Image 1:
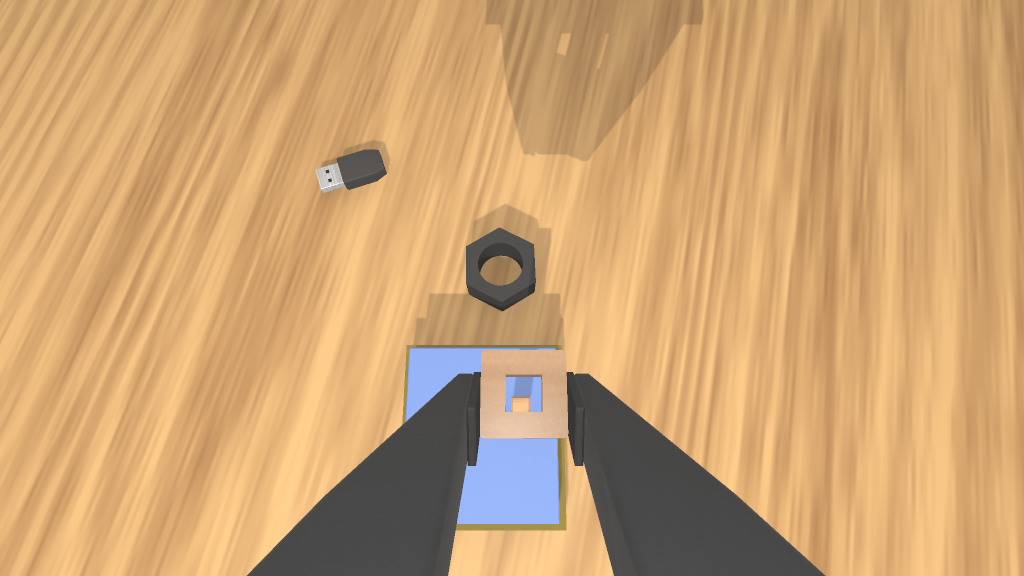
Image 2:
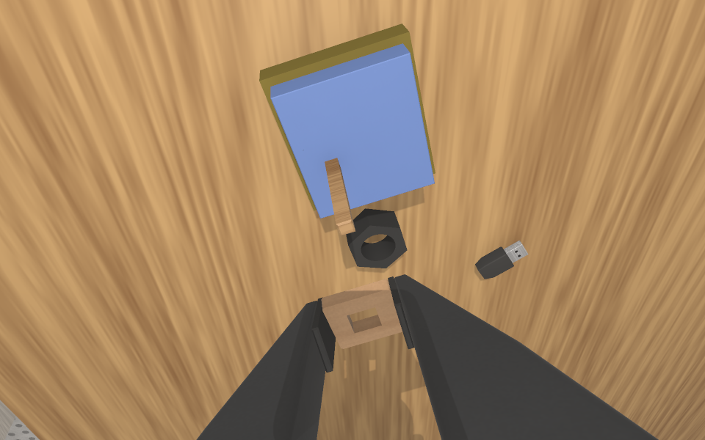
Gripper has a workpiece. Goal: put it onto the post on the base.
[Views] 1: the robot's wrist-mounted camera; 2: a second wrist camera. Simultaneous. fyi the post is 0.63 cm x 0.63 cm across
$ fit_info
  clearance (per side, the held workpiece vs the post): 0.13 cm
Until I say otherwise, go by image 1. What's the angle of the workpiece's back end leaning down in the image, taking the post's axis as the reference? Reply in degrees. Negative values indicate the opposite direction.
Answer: +1

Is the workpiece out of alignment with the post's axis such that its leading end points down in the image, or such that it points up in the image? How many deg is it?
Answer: up, 1°

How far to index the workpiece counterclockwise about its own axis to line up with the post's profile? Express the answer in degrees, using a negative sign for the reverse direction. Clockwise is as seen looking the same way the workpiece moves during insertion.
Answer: 0

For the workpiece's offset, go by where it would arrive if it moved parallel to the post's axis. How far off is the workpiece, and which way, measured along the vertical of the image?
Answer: 1 mm toward the bottom

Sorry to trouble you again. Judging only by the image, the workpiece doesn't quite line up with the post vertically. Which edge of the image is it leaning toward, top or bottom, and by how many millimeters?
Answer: Bottom, 1 mm
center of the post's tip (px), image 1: (520, 405)
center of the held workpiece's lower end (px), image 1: (523, 394)
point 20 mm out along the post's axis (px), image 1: (521, 399)
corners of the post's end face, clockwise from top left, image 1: (513, 398), (528, 398), (528, 413), (513, 413)
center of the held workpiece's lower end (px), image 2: (362, 309)
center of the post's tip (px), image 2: (346, 228)
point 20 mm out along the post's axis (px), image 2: (353, 263)
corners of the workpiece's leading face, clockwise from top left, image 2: (320, 297), (387, 277), (400, 320), (339, 338)
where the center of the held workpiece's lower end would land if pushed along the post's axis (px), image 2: (345, 226)
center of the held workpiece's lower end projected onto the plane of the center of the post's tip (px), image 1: (520, 410)

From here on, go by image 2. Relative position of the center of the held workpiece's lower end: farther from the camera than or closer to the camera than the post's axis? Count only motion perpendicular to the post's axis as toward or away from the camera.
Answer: closer
